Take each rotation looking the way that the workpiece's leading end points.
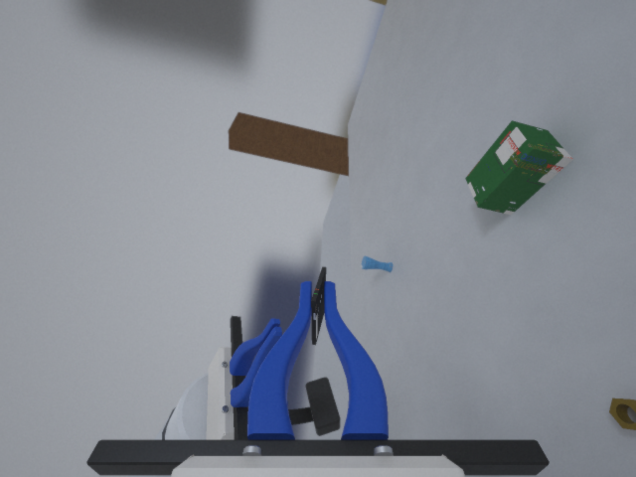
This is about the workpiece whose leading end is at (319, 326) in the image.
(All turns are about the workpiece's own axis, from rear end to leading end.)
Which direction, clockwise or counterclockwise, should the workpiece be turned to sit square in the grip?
counterclockwise
